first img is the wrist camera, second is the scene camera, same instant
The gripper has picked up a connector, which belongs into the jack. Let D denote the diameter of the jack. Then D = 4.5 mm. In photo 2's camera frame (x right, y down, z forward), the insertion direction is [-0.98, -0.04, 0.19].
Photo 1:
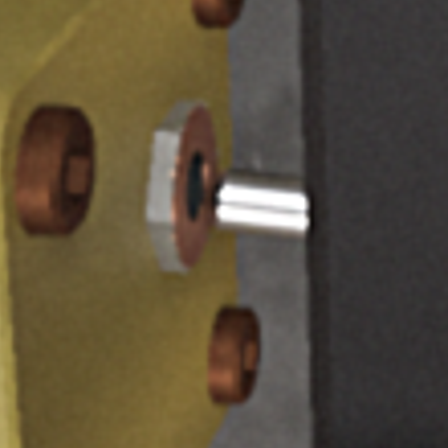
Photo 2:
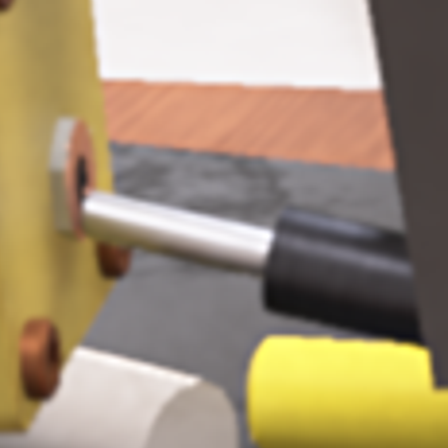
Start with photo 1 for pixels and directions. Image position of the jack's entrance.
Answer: (194,185)

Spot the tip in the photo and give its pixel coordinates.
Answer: (213,197)

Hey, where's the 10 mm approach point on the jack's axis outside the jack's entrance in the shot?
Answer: (355,191)

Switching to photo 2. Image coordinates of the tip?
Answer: (84,213)

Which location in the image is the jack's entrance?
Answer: (81,180)

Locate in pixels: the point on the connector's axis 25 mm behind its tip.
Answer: (357,277)

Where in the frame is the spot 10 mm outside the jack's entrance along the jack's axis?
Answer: (194,179)

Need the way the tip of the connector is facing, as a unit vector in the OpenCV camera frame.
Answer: [-0.94, -0.27, 0.23]

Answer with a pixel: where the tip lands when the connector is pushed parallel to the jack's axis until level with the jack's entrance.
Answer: (79,213)

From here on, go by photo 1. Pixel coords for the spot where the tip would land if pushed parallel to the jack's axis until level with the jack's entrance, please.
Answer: (205,196)

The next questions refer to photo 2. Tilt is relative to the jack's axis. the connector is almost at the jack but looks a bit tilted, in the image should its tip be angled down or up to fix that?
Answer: its tip should be angled down.

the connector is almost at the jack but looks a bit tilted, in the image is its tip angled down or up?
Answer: its tip is angled up.

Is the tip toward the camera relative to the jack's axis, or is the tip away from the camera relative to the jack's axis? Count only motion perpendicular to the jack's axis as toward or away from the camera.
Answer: toward

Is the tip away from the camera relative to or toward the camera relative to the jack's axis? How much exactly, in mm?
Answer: toward, 0.9 mm

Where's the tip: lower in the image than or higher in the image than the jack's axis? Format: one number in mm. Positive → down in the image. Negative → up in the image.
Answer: 2.7

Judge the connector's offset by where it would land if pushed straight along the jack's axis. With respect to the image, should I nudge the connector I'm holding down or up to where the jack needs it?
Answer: up

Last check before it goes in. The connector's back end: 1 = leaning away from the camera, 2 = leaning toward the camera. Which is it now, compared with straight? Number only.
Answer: 2

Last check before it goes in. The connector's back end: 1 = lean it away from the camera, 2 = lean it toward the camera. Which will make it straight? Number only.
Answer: 1
